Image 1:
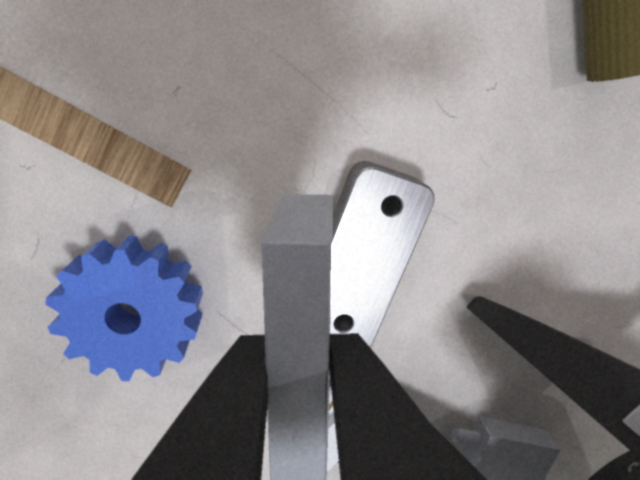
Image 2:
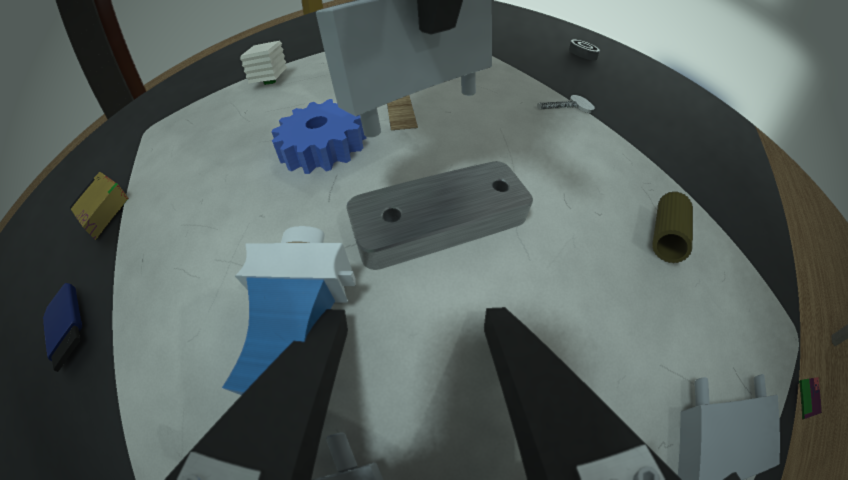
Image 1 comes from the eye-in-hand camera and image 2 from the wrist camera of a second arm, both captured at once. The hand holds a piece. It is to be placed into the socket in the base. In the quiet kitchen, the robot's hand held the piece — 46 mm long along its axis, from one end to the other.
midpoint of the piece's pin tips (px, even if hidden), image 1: [311, 288]
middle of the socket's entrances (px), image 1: [366, 267]
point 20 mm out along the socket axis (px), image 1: [378, 292]
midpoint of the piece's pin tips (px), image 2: [425, 110]
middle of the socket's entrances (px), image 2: [449, 198]
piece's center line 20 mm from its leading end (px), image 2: [420, 61]
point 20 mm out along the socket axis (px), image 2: [453, 159]
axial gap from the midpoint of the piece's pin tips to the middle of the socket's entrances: 27 mm
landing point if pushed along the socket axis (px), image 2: [424, 164]
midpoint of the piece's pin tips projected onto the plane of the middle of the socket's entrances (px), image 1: [305, 254]

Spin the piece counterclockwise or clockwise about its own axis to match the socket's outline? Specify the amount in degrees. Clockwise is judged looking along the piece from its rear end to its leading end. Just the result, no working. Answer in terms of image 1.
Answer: 19° clockwise

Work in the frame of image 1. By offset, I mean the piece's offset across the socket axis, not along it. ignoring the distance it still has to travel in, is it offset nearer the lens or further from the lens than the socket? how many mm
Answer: nearer the lens, 12 mm

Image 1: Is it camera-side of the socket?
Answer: Yes.

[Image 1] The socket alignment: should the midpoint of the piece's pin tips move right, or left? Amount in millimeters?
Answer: 19 mm right

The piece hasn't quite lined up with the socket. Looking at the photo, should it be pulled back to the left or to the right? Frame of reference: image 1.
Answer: It should be pulled back to the right.
